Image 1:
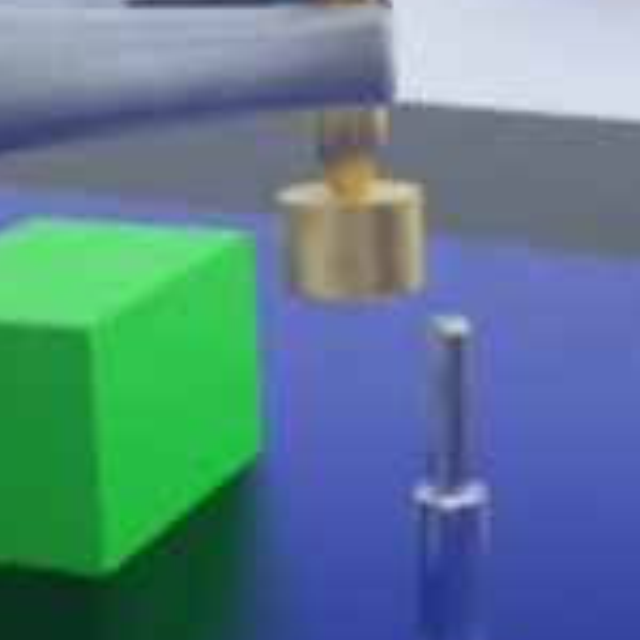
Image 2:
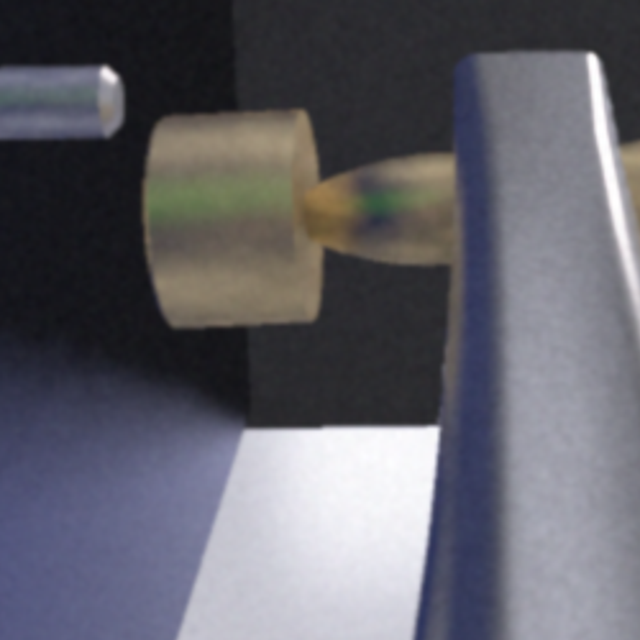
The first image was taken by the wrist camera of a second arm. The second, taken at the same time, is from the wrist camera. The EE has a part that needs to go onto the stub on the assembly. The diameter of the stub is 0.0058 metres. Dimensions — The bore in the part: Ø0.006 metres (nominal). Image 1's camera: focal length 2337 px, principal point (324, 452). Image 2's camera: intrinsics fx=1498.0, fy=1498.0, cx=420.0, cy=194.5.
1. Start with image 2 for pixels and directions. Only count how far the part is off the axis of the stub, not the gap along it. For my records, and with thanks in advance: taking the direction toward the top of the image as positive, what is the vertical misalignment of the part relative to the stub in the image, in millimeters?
-9.7 mm
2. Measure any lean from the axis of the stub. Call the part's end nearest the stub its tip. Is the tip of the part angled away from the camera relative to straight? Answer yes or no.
yes
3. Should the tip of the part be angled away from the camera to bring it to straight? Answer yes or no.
no
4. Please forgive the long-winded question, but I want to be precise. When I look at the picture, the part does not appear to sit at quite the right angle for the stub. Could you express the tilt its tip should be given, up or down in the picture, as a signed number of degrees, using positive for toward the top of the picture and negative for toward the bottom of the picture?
+2°
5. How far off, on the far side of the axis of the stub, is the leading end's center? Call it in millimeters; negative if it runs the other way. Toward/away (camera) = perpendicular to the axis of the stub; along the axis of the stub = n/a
-6.1
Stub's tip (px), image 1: (447, 319)
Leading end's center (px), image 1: (352, 285)
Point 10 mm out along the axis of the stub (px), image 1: (446, 236)
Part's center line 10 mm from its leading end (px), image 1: (349, 201)
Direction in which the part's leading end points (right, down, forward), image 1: [0.04, 0.96, 0.27]
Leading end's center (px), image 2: (169, 222)
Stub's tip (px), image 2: (118, 101)
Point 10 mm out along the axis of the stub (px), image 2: (239, 100)
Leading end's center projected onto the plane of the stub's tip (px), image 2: (104, 223)
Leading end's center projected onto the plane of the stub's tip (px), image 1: (353, 328)
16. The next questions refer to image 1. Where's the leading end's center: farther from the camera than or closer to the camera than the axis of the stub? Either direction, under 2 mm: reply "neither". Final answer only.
Closer
